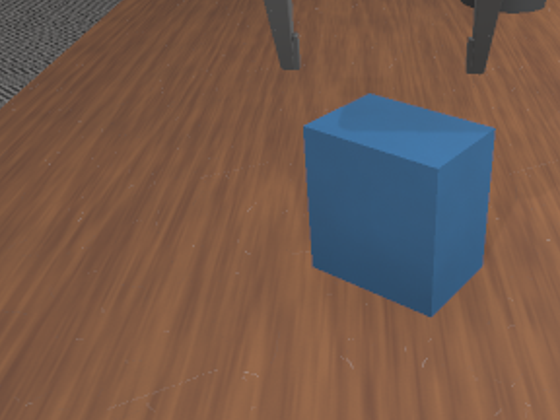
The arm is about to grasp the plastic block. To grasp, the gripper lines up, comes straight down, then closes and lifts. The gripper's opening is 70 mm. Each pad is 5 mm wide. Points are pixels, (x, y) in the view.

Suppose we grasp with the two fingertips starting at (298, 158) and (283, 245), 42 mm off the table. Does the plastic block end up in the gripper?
No
